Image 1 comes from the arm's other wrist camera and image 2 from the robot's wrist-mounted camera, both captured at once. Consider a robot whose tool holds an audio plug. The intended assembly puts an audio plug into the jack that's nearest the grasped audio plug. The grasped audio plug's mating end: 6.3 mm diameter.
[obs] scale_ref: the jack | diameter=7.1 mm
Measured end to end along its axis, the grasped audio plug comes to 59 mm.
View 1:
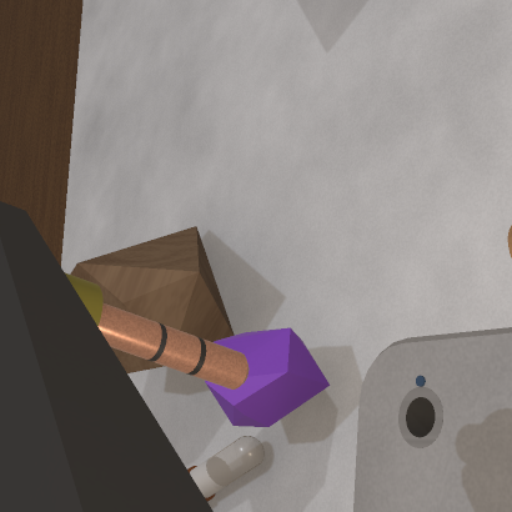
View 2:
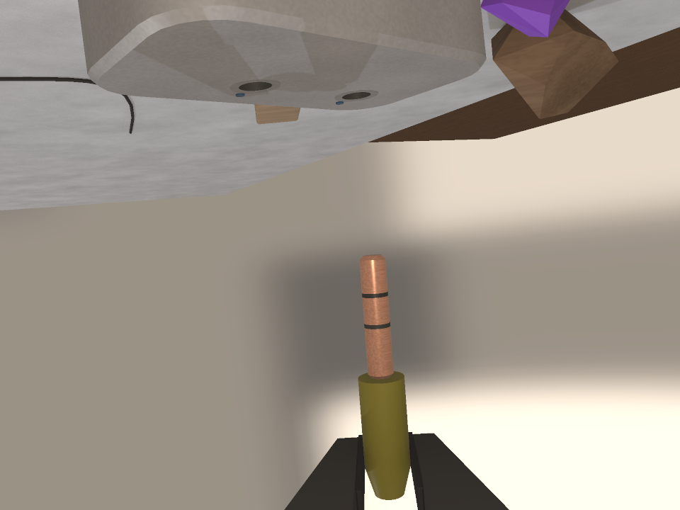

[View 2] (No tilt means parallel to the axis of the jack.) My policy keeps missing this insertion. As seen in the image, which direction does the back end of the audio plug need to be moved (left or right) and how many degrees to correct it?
Right, 2 degrees
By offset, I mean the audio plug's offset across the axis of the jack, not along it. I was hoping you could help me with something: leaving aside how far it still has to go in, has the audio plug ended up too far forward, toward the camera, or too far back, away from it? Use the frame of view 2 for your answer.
forward
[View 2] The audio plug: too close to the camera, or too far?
Too close
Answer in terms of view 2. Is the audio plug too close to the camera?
Yes.
